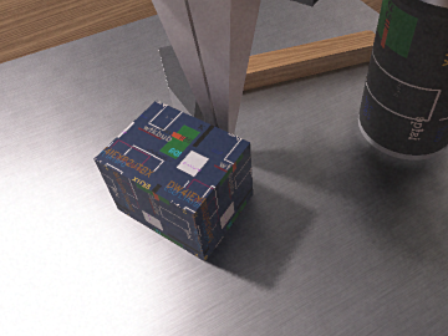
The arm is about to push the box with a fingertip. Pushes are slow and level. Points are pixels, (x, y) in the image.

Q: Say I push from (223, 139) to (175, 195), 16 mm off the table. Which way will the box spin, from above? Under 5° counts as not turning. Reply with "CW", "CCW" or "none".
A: none
